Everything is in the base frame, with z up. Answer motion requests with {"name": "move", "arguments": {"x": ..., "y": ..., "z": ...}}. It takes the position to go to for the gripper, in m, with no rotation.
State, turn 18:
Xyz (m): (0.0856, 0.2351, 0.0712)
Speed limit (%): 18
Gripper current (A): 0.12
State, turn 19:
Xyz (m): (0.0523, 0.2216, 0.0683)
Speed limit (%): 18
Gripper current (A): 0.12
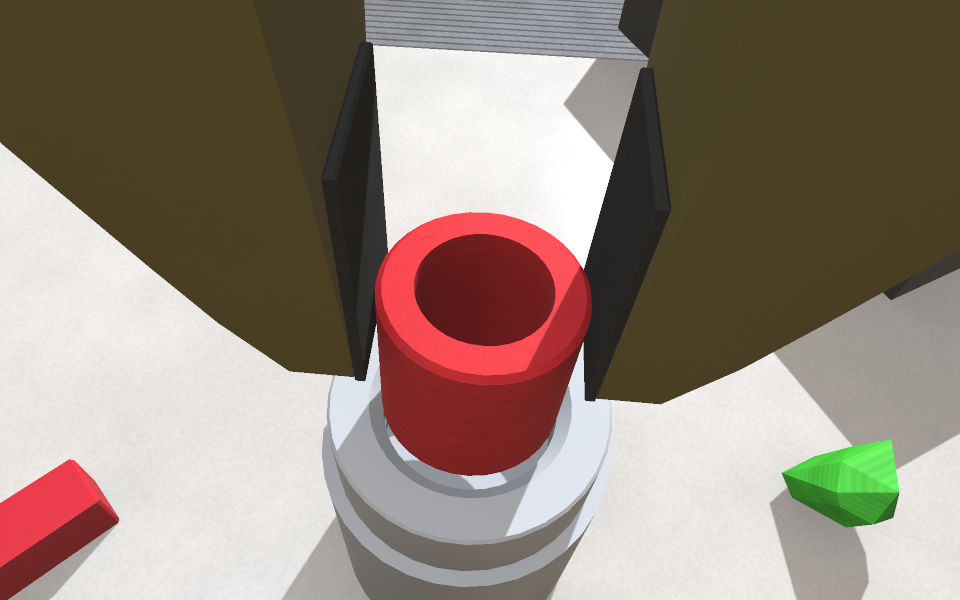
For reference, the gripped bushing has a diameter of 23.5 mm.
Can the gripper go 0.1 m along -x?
{"name": "move", "arguments": {"x": -0.0477, "y": 0.2216, "z": 0.0683}}

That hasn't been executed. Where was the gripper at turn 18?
(0.0856, 0.2351, 0.0712)
